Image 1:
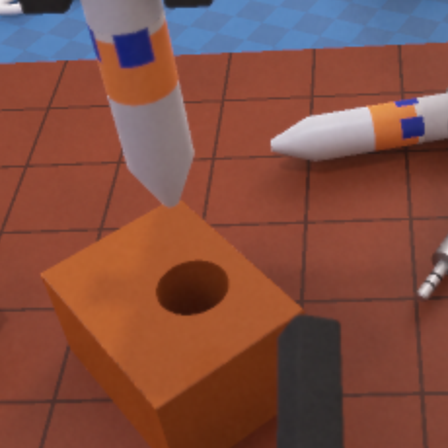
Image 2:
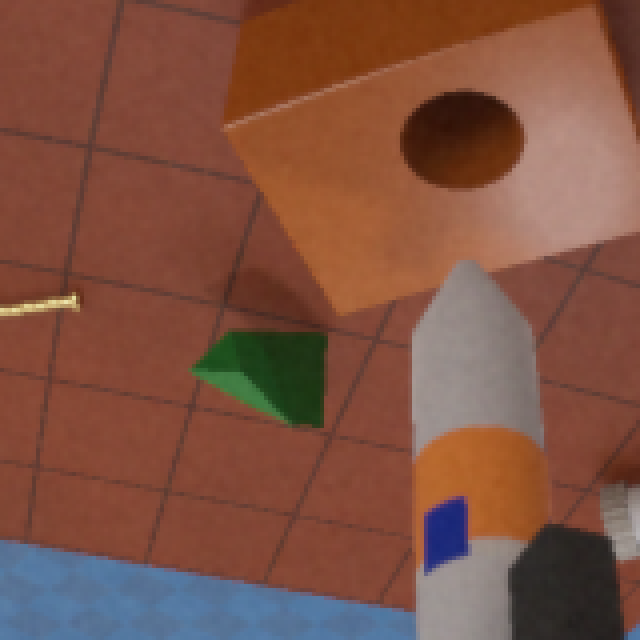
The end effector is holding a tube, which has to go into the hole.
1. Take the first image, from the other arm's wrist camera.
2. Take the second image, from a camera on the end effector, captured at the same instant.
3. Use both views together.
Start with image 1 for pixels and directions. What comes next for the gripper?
It's lined up and straight, so guide it straight in.
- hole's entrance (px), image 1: x=192, y=287
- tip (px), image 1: x=171, y=201
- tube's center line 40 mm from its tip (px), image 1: x=132, y=44
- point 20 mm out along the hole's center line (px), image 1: x=177, y=226
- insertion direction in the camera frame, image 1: [0.07, 0.72, 0.69]
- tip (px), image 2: x=467, y=269
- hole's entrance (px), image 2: x=462, y=141
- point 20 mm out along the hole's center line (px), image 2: x=469, y=233
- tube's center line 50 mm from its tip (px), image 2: x=489, y=623
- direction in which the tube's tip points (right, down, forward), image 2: [-0.01, -0.84, 0.54]
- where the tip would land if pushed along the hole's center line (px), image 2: x=458, y=142
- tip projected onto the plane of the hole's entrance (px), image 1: x=191, y=285
